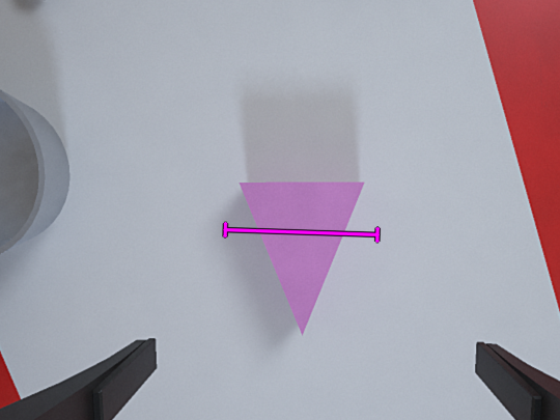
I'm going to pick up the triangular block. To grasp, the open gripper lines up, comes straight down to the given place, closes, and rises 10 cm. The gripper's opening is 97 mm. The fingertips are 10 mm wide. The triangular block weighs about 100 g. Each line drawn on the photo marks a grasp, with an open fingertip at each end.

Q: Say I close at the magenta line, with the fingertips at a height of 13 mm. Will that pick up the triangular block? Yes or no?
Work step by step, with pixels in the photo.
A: Open fingertips: [225, 229] and [377, 234]
Way in: clear.
The fingers overlap it by 21 mm from their tips.
Width at the pads: 51 mm
Once gripped, the pads press on it about 20° from head-on.
Weight: about 100 g
Center of mass: [302, 231], 1 mm horizontally from the middle of where it's gripped
The pads can hold that.
Answer: Yes
